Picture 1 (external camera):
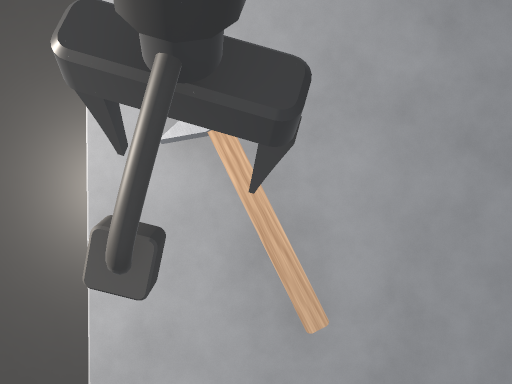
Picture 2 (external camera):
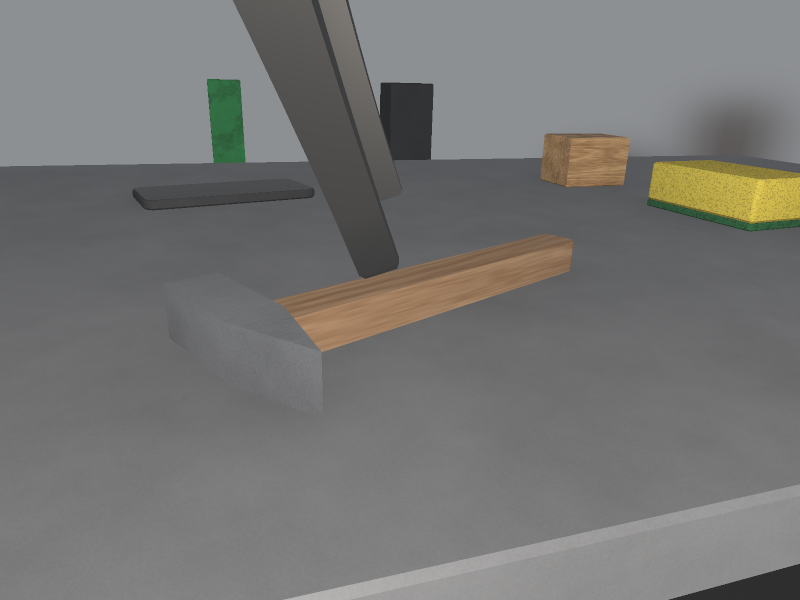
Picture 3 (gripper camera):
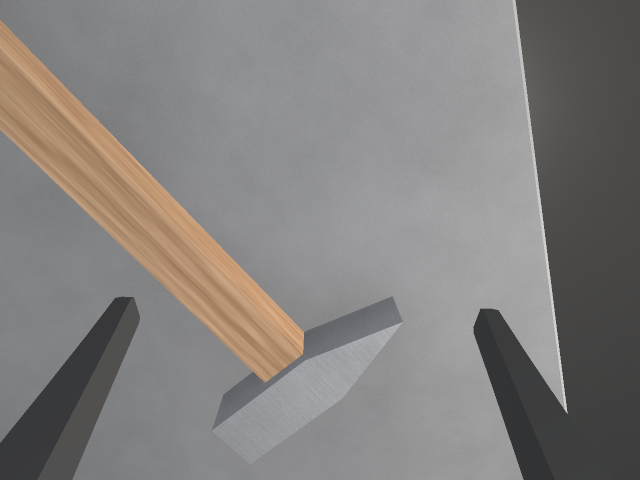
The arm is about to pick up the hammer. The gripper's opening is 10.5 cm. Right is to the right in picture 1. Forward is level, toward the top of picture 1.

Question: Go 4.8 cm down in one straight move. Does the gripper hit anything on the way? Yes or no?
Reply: Yes
